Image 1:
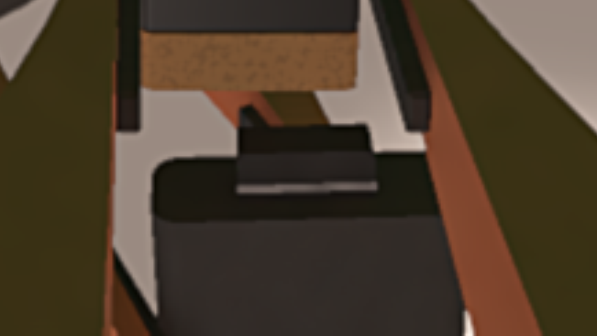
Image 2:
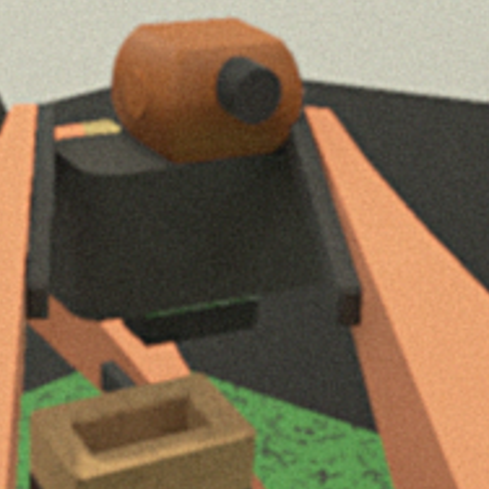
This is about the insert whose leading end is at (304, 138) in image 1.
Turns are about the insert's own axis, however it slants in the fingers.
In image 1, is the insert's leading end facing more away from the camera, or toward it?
toward
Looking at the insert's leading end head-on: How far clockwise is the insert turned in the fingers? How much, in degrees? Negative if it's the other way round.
26.8
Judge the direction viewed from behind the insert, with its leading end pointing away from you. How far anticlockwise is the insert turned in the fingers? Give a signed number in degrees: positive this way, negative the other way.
26.8
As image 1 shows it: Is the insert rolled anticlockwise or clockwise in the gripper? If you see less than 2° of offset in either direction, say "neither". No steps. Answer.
clockwise
